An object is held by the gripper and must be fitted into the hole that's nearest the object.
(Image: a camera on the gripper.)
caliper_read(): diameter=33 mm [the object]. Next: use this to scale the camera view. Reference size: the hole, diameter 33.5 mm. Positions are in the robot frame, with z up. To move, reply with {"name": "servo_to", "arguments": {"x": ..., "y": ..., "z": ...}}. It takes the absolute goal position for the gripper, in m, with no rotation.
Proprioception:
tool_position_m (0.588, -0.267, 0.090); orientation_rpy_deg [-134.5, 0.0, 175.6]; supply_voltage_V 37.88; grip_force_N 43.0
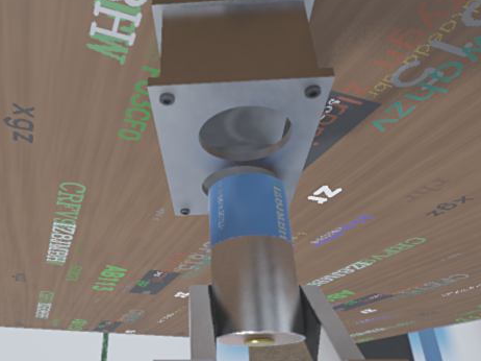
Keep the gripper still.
{"name": "servo_to", "arguments": {"x": 0.588, "y": -0.267, "z": 0.090}}
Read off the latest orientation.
[-134.5, 0.0, 175.6]
